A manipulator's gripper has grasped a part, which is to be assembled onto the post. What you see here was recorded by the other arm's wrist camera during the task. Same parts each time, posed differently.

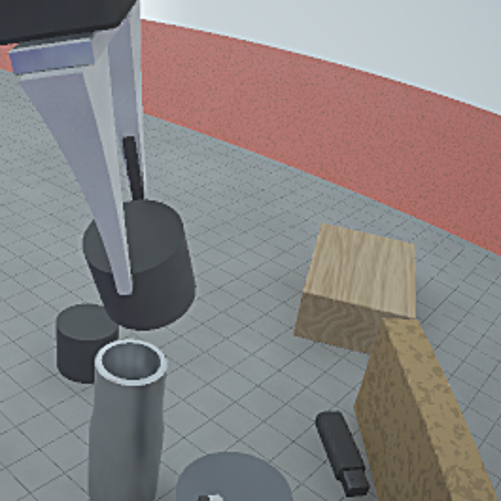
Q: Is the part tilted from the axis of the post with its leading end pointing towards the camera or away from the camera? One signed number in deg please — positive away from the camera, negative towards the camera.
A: 17.1
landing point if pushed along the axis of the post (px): x=144, y=358

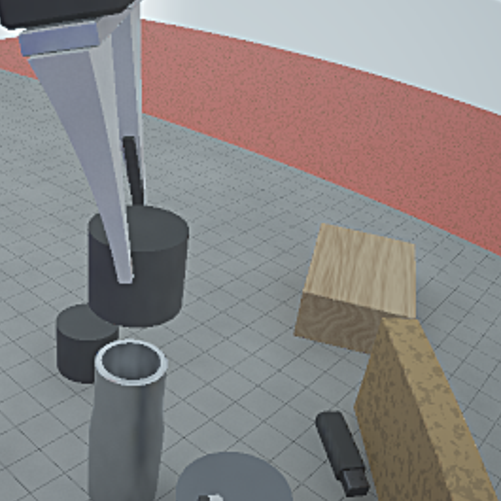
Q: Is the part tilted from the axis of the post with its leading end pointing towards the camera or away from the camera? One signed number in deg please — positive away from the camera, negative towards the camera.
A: 0.0
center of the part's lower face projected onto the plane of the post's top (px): x=131, y=360

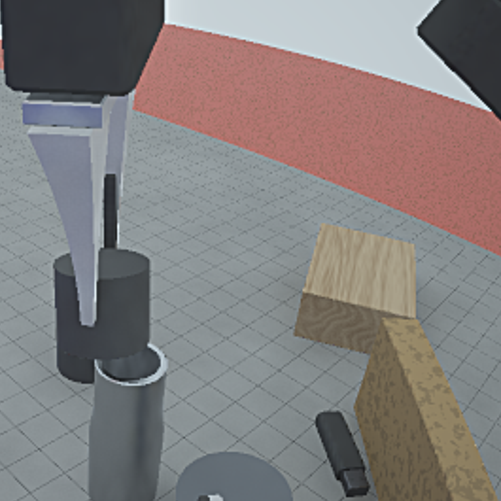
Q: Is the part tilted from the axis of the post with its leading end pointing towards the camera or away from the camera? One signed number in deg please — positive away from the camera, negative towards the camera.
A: -11.7
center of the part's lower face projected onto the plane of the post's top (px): x=102, y=365

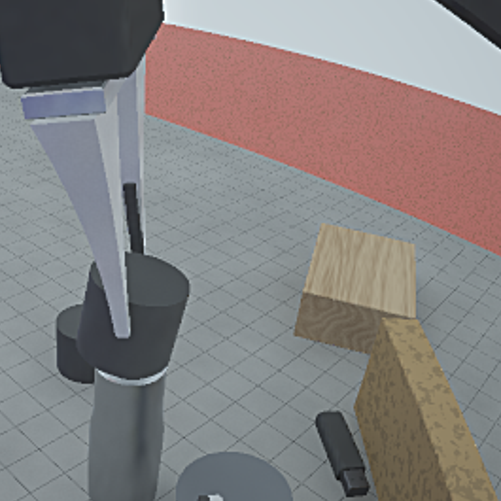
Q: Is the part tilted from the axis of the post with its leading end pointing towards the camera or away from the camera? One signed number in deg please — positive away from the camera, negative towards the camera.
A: -1.7
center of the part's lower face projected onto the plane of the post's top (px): x=121, y=379

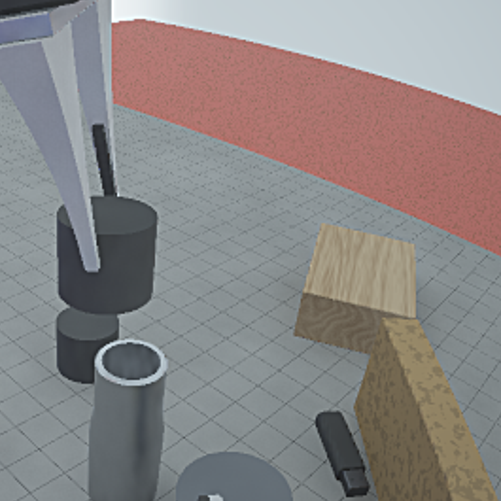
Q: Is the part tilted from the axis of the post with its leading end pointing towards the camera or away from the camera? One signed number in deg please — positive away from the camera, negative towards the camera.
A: -3.3
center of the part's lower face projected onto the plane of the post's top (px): x=103, y=357

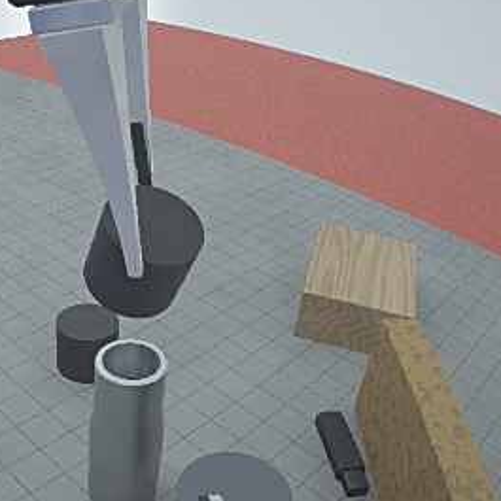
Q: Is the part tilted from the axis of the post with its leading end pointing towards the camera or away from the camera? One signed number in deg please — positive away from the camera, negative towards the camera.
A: 19.7
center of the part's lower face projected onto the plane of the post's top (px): x=126, y=357

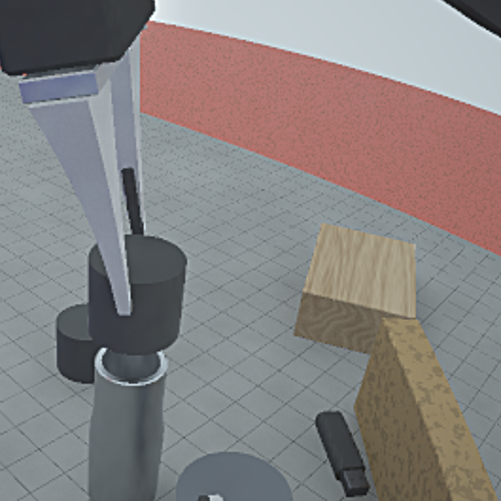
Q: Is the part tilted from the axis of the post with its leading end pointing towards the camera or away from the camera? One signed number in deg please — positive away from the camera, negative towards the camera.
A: -0.2
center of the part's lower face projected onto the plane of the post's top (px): x=131, y=360

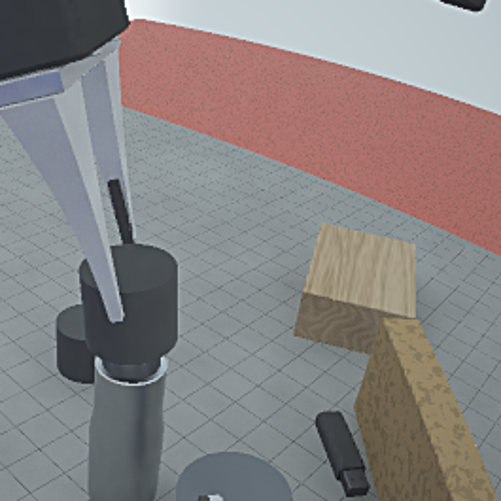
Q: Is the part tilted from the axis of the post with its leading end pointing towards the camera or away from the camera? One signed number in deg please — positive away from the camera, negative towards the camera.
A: -1.0
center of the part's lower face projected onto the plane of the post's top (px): x=130, y=364
